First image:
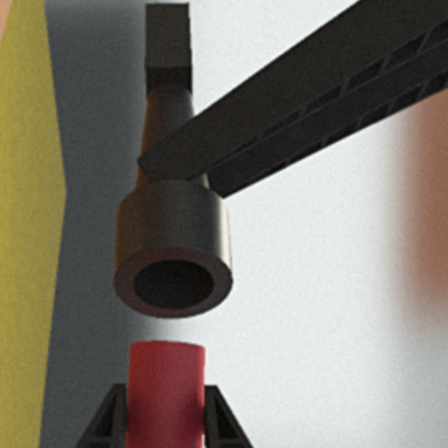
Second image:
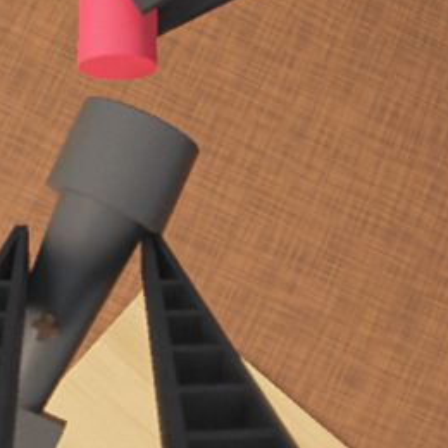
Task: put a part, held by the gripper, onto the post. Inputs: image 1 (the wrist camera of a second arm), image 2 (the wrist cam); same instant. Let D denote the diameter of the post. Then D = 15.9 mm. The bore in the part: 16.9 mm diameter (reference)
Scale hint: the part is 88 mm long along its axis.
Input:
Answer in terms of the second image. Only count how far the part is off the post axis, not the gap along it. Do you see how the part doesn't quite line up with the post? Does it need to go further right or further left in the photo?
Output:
It needs to go further left.

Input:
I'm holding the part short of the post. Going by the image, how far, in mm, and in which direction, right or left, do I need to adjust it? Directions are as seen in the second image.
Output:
5 mm, left

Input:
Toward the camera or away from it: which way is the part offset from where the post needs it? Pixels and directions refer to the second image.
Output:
Toward

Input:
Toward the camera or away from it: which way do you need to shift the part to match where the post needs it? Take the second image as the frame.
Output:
Away

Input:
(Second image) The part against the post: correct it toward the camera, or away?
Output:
away

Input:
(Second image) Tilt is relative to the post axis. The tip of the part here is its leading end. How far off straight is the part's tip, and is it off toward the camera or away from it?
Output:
3°, toward the camera

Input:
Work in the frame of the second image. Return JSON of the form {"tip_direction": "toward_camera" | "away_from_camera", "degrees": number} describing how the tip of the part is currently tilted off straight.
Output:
{"tip_direction": "toward_camera", "degrees": 3}

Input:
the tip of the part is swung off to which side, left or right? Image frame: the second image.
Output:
right
